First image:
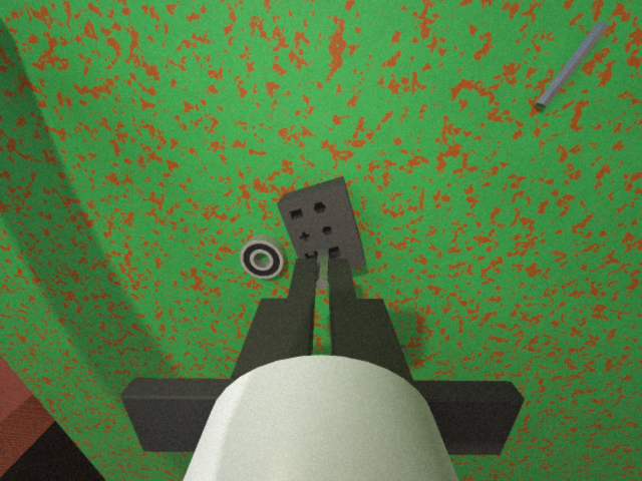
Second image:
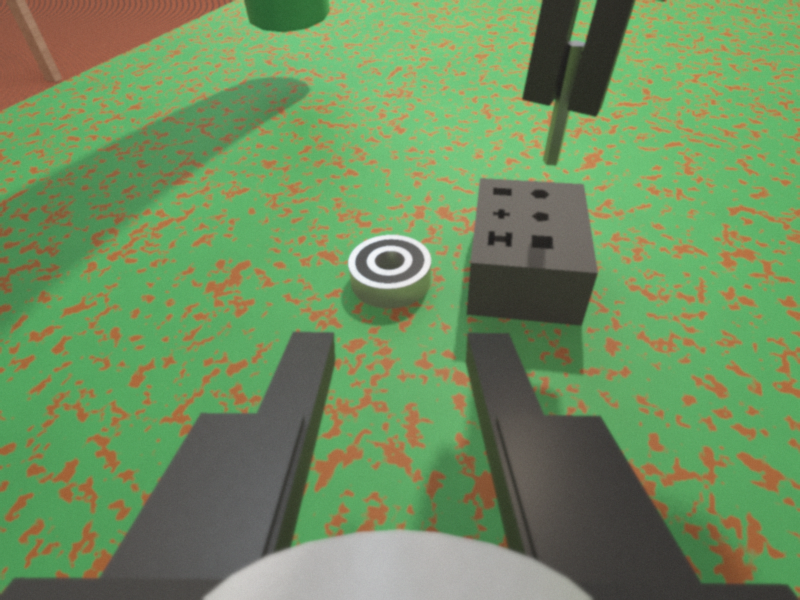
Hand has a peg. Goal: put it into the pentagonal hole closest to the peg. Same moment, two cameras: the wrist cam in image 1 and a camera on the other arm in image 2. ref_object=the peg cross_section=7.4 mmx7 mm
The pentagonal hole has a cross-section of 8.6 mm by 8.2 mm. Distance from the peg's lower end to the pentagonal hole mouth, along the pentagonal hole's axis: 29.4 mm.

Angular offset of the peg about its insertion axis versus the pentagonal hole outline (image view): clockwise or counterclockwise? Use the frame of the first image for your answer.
clockwise
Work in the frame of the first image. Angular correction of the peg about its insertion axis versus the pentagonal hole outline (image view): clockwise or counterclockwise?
counterclockwise
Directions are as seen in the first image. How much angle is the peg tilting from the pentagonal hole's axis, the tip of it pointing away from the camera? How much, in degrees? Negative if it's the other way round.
1.2
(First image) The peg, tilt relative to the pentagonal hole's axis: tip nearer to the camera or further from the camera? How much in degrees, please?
further, 1.2 degrees
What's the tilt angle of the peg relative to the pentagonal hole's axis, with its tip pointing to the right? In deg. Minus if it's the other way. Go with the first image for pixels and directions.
-1.3
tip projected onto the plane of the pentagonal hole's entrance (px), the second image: (541, 214)
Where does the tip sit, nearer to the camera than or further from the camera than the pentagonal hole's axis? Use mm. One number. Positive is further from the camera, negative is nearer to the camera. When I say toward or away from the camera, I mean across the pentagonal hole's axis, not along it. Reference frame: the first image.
-1.5
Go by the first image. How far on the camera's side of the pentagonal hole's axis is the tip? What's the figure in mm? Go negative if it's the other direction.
1.5
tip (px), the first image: (324, 244)
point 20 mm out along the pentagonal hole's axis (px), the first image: (325, 240)
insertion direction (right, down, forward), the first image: [0.07, -0.41, 0.91]
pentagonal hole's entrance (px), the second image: (541, 216)
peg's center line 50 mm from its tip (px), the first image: (321, 282)
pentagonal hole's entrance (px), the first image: (327, 230)
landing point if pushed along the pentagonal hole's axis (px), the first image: (326, 229)
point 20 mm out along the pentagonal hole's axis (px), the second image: (547, 181)
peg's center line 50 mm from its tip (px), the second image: (575, 48)
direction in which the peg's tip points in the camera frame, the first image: [0.05, -0.40, 0.92]
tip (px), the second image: (550, 162)
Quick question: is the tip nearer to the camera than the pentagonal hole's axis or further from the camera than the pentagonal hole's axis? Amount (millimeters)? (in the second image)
further, 1.6 mm
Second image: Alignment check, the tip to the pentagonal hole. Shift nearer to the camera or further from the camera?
nearer
